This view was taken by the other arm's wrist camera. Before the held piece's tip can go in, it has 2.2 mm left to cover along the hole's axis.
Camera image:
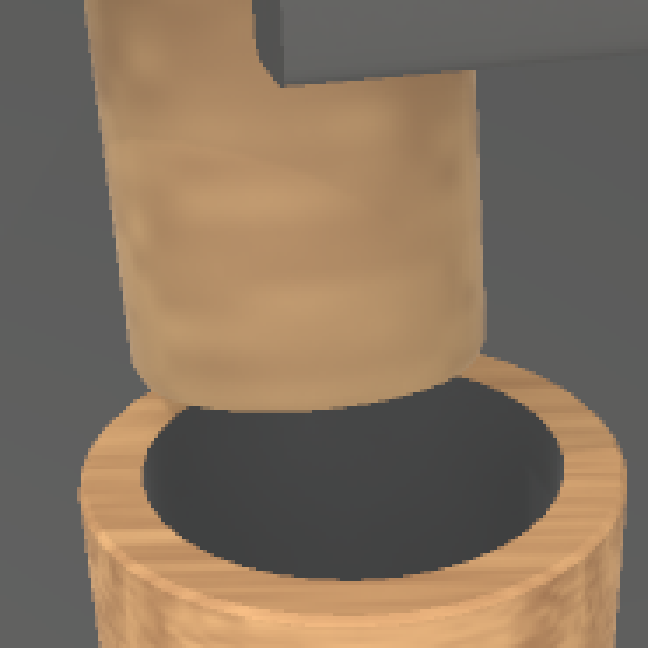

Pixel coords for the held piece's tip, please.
(310, 360)

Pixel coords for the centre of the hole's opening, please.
(353, 462)

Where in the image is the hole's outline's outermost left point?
(142, 468)

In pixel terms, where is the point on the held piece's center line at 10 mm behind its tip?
(295, 185)

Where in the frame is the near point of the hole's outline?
(359, 580)

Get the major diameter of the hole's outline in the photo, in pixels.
422 px

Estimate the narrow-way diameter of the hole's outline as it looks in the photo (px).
216 px

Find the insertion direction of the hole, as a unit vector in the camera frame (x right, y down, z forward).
[0.01, 0.77, 0.64]

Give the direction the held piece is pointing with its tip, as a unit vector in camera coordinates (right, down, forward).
[0.06, 0.88, 0.47]

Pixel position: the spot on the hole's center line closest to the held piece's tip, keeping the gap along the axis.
(352, 428)

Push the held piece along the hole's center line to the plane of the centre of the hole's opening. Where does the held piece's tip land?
(311, 393)

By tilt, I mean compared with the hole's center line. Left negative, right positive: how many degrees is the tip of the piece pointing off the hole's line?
3°

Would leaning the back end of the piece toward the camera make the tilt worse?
No

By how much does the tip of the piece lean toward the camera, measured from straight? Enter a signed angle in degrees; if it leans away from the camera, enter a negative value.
12°

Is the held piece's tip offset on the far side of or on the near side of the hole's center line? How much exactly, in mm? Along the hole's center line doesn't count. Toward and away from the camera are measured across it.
far side, 8 mm

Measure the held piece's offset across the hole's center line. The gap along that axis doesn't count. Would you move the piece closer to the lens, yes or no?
Yes

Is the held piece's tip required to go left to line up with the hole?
no

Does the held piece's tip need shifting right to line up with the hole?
yes
